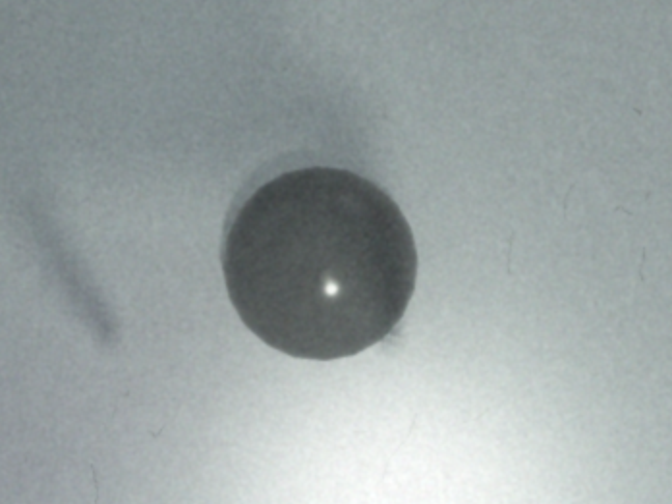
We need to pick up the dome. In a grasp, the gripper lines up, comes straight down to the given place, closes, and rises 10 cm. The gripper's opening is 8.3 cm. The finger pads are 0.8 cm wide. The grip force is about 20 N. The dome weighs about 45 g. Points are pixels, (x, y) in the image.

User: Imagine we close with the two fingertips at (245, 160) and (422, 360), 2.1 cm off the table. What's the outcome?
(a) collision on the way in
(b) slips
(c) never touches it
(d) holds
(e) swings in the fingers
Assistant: b
